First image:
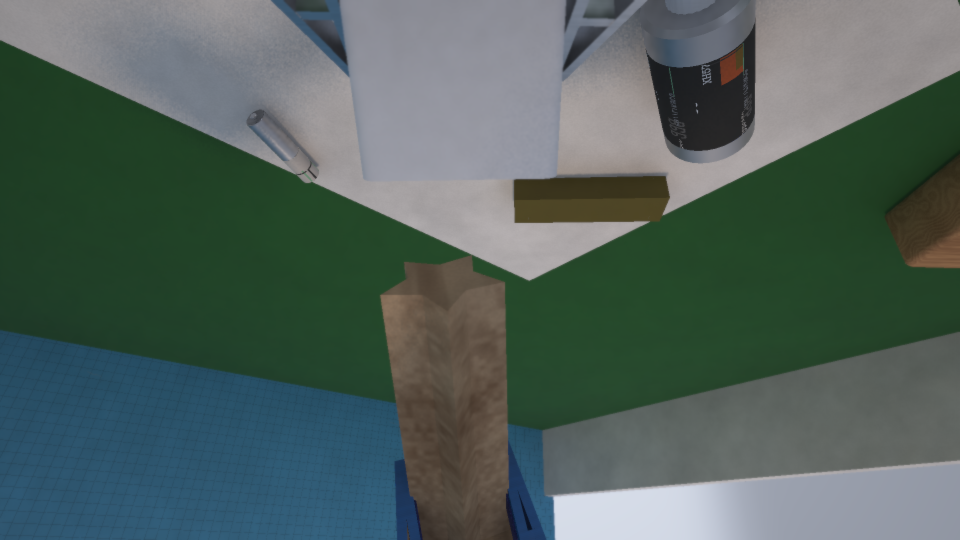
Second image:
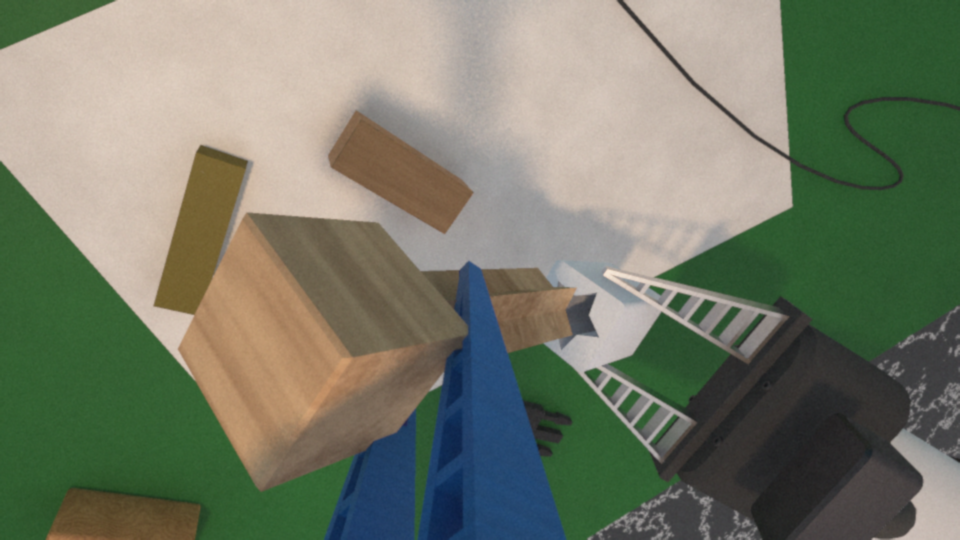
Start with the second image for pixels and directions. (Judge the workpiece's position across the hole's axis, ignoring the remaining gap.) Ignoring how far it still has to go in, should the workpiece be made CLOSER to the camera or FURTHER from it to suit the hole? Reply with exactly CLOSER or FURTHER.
FURTHER
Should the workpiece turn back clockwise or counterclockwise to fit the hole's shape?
counterclockwise
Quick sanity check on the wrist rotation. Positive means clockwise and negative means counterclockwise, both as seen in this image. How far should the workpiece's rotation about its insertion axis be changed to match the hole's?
-9.5°
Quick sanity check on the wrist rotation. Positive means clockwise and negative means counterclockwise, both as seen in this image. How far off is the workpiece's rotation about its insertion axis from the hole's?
9.5°
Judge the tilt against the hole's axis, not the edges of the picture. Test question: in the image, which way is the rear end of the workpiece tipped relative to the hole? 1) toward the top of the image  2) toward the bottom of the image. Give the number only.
2
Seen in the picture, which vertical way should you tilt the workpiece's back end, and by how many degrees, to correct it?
Up, 1.7°
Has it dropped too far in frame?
No
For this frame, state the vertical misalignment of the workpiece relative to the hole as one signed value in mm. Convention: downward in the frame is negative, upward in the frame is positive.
+4.6 mm
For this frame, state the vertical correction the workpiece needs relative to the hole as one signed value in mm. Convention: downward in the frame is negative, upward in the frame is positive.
-4.6 mm
